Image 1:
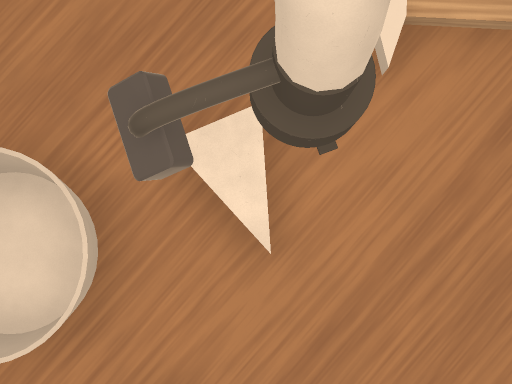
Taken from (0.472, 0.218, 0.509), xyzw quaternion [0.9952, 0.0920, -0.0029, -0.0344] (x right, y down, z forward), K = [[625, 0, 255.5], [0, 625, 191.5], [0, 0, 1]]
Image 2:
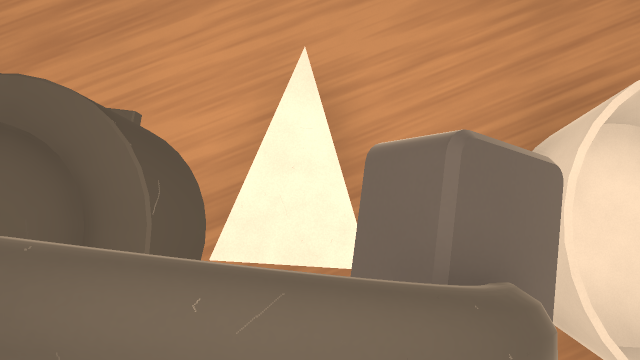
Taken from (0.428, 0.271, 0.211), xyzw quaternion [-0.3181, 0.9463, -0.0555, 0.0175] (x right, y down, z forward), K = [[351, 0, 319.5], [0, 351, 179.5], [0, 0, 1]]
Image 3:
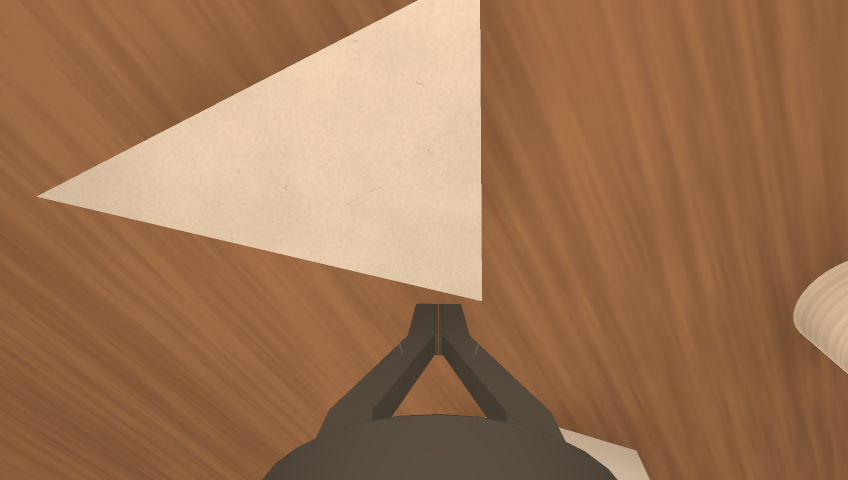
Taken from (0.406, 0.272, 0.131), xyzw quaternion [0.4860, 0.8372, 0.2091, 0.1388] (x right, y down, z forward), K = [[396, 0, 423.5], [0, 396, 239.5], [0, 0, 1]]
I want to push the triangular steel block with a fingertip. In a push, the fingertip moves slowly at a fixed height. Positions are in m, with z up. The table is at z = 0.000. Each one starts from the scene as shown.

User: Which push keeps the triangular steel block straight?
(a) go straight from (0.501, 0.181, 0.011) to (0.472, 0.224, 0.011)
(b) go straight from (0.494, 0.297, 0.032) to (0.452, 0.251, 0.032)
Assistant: (a)

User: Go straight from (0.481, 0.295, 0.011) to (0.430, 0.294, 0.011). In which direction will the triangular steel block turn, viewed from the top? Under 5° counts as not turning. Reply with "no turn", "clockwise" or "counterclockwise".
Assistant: counterclockwise

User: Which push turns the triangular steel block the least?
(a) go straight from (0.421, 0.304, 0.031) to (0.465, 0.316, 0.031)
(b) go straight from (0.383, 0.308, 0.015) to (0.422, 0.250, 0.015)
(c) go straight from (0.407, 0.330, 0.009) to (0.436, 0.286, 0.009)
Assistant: (c)

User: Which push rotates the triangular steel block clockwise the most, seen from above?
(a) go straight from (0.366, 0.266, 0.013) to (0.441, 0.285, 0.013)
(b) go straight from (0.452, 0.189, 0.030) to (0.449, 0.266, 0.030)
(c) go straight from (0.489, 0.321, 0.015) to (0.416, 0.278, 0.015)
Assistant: (a)
